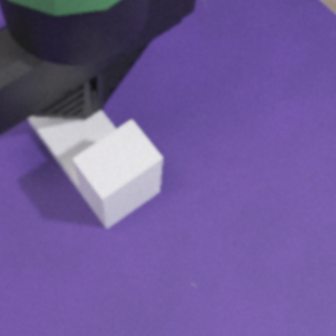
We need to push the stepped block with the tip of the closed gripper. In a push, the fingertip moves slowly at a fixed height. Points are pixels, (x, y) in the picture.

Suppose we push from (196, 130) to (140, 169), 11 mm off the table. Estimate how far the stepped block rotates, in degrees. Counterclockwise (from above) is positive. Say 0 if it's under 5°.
-29
